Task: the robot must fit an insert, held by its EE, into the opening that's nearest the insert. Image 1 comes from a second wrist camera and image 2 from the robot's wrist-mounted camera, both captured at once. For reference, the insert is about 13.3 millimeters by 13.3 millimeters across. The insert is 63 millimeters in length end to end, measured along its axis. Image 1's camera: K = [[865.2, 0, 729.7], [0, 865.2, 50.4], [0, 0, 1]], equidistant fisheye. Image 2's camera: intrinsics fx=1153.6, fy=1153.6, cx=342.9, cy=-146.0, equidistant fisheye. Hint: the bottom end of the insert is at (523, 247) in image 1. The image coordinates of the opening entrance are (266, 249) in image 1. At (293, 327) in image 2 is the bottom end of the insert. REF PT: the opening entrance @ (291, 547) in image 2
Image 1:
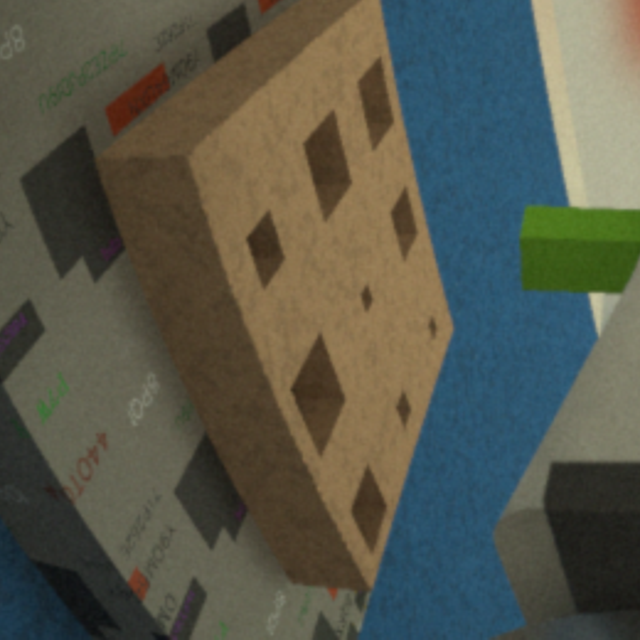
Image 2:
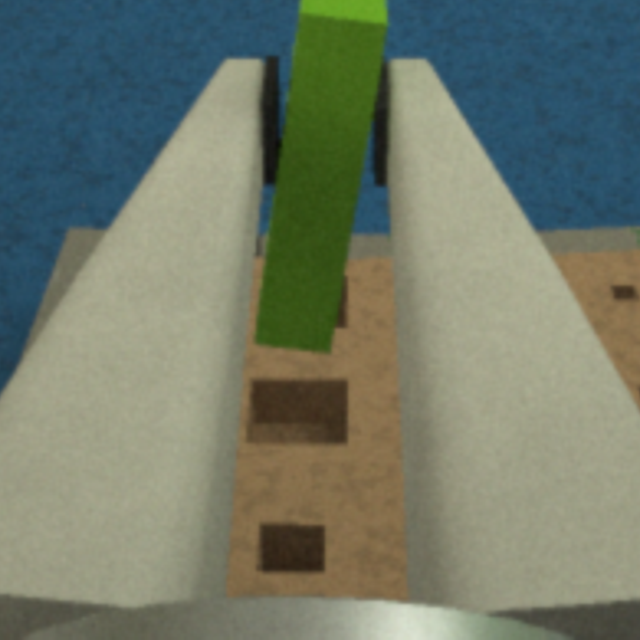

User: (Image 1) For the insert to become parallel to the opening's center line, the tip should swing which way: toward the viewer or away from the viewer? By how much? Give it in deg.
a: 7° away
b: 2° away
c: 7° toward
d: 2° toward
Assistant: a
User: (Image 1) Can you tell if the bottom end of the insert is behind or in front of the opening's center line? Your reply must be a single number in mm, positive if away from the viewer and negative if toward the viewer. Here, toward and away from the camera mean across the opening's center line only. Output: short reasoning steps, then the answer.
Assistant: Image 1: tip at (523, 247), opening at (266, 249)
Image 2: tip at (293, 327), opening at (291, 547)
Let g be the gap along the axis, d the offset away from image 1's camera, and s the offset downward in image 1
s ≈ 1.3 mm
In image 1 it looks 54.6 mm out along the axis: 0.87 g + 0.49 d = 54.6
In image 2 it looks 1.9 mm across the axis (right is positive): 0.57 d + 0.82 s = 1.9
Solving: g = 61.9 mm, d = 1.5 mm
Answer: 1.5
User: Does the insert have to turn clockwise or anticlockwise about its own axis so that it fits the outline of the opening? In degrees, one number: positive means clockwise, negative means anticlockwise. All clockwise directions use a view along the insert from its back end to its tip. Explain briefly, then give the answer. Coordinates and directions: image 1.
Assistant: Across its tip, its midline runs from (522, 220) to (524, 272)
Matched to the opening, that would run from (522, 220) to (524, 272)
So it's rolled about 0°
Answer: 0
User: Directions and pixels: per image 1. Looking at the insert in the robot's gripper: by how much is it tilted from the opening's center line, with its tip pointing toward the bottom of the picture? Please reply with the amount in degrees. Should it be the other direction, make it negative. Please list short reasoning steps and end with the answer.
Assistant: Tip at (523, 247)
20 mm back along its center line: (616, 250)
If it were straight, that would be at (615, 241)
The difference has a component of 9.1 px toward the bottom of the picture
At about 4.67 px/mm, that's 9.1 / 4.67 = 1.9 mm
Its back end leans asin(1.9 / 20) = 5° that way, so its tip points toward the top of the picture
Answer: -5
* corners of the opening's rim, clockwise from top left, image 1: (269, 208), (285, 258), (263, 290), (245, 238)
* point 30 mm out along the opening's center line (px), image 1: (383, 246)
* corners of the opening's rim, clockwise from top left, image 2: (259, 523), (325, 524), (324, 572), (256, 571)
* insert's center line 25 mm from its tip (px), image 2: (311, 210)
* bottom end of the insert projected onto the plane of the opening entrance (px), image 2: (300, 546)
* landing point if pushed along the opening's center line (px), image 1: (269, 254)
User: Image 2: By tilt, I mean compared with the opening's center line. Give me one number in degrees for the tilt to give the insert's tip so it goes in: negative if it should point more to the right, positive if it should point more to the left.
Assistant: -8°
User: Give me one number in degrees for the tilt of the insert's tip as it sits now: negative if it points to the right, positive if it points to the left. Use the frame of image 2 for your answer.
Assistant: +8°
